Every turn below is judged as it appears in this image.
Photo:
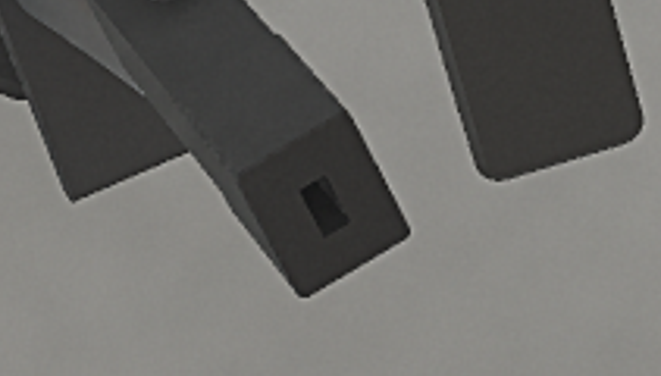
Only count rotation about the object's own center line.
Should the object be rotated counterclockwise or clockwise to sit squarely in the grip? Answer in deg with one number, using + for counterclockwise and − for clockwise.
-7
